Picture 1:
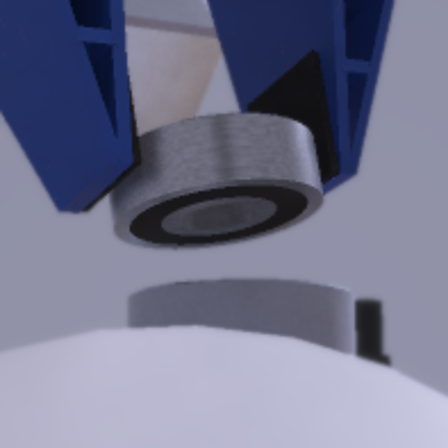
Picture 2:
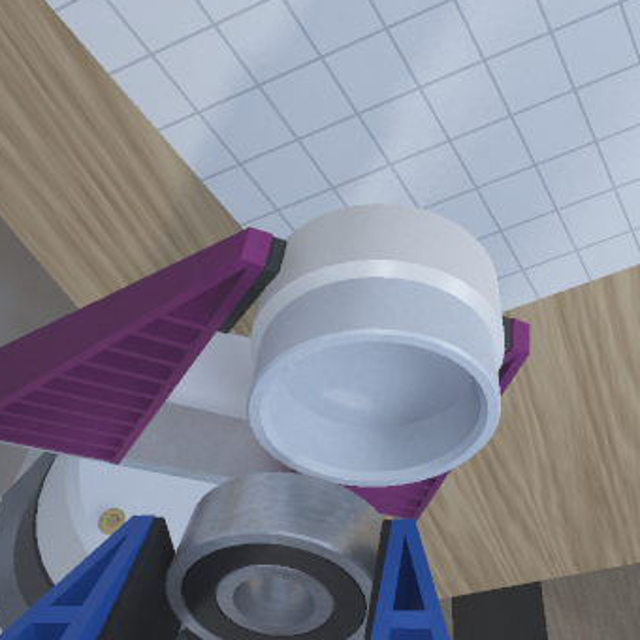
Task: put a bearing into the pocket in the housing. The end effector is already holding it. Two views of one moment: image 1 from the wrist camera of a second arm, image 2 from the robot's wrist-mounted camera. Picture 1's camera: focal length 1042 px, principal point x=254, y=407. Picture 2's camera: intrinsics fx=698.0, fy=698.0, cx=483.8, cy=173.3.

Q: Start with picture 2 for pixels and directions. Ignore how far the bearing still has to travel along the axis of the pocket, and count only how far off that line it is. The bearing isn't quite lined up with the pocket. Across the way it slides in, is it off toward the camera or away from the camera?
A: away
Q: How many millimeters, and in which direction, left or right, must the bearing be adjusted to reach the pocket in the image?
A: 9 mm, right
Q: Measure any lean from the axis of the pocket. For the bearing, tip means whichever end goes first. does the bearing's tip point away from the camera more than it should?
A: yes
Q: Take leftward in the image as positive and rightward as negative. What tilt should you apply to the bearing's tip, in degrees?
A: 6°
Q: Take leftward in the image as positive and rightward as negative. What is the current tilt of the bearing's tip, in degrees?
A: -6°
